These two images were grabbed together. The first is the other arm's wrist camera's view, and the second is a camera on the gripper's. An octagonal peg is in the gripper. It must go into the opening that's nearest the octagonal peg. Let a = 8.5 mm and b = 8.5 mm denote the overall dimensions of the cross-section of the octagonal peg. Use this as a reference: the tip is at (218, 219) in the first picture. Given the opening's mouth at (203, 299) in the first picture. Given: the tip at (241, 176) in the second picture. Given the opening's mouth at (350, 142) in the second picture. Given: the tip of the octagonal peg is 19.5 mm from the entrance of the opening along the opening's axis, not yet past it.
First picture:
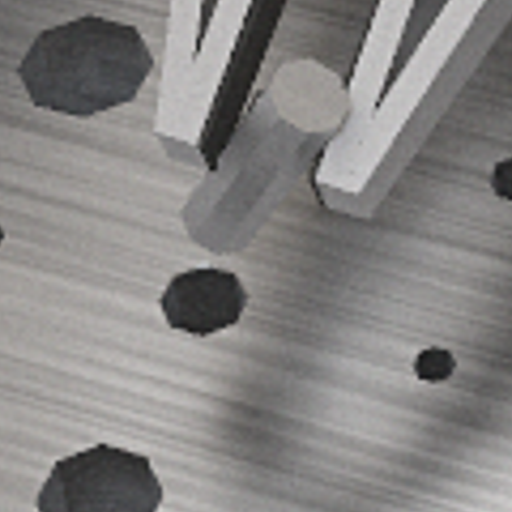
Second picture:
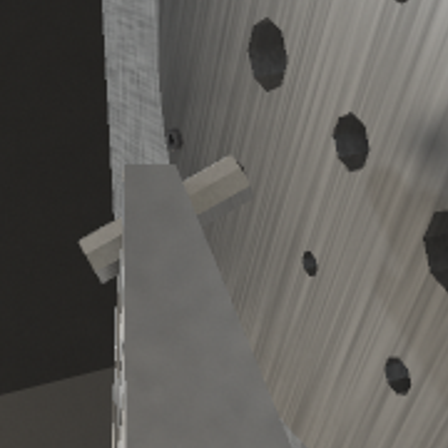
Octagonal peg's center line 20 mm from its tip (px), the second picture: (141, 233)
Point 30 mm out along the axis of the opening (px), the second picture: (196, 171)
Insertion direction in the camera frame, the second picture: [0.94, -0.20, 0.28]
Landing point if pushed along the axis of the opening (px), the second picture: (337, 157)
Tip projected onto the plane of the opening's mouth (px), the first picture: (233, 321)

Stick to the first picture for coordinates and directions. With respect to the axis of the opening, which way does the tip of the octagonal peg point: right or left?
Left

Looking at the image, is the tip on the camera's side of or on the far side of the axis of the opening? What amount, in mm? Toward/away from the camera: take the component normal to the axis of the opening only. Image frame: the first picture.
4.0 mm to the camera's side

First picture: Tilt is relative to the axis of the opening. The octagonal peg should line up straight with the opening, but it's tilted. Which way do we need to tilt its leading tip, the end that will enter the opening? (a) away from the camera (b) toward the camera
b

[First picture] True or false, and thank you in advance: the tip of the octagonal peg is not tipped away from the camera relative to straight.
False

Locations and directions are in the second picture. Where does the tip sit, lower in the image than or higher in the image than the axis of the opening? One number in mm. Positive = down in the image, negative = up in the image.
+2.3
